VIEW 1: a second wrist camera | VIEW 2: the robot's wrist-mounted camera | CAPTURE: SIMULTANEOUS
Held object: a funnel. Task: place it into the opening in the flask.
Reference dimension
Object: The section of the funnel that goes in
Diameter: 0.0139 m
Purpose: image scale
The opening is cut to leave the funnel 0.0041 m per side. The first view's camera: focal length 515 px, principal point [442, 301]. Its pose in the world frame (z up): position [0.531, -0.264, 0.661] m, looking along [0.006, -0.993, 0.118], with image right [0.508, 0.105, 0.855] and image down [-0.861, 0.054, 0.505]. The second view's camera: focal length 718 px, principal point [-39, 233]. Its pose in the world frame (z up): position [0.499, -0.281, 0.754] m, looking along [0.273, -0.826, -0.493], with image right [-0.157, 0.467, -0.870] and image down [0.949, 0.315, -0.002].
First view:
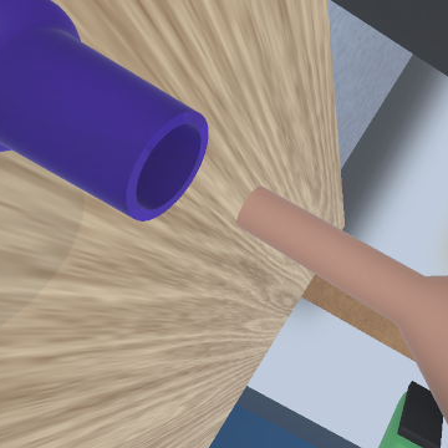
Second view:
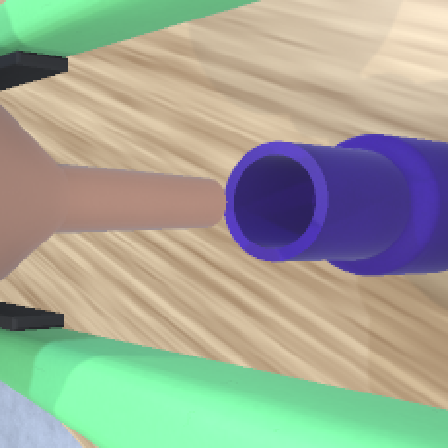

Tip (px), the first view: [250, 206]
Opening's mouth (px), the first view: [170, 167]
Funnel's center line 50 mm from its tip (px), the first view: [430, 311]
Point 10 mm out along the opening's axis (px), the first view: [210, 190]
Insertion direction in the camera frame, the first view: [-0.86, -0.51, -0.12]
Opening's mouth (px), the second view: [272, 201]
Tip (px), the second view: [206, 203]
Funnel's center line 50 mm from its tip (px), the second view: [24, 197]
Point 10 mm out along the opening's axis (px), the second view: [243, 200]
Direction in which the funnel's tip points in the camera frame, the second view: [0.87, 0.00, 0.49]
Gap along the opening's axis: 18.6 mm
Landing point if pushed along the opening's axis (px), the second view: [261, 204]
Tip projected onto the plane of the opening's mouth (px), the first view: [178, 164]
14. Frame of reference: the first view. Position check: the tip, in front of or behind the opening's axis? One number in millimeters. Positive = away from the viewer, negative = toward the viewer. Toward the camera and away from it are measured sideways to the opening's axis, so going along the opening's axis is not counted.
2.6
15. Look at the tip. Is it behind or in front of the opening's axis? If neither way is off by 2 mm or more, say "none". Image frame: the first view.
Behind
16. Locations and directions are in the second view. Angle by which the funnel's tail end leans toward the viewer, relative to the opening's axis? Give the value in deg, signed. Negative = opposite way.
0
